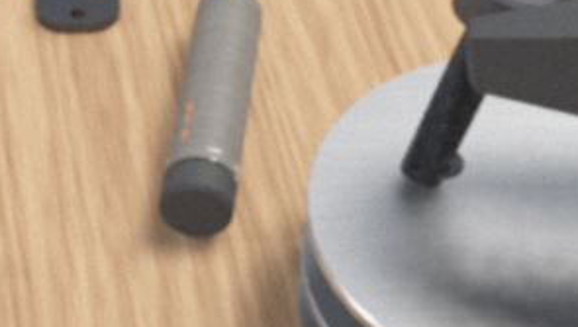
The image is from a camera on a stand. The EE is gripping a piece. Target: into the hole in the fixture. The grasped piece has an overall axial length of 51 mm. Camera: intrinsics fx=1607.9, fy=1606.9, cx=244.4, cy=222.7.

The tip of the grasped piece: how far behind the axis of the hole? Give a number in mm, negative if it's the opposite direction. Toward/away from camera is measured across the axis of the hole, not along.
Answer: -6.7
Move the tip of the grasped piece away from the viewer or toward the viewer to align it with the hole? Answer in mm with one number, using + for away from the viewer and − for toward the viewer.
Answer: 6.7
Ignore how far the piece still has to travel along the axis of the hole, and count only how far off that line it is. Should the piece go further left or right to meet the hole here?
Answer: right
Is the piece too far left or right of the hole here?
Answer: left
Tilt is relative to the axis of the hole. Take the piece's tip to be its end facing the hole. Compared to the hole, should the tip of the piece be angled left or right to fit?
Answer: Right.
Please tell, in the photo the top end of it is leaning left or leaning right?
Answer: right
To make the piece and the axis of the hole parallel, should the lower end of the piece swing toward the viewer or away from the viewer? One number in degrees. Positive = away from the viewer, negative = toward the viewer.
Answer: 5
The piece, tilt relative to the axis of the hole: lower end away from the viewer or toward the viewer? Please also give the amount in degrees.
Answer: Toward, 5 degrees
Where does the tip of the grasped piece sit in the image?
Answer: (420, 173)
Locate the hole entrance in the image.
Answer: (439, 161)
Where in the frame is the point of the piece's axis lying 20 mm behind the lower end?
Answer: (456, 101)
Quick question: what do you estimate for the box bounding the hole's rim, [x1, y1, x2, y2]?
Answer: [413, 144, 465, 179]
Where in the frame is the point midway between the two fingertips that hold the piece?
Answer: (468, 15)
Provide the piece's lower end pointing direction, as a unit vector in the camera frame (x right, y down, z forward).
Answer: [-0.28, 0.70, 0.66]
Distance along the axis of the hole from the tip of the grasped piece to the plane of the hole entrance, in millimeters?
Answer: 2.2 mm
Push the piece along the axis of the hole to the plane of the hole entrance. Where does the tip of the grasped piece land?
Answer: (419, 180)
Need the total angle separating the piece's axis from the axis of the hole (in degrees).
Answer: 14 degrees
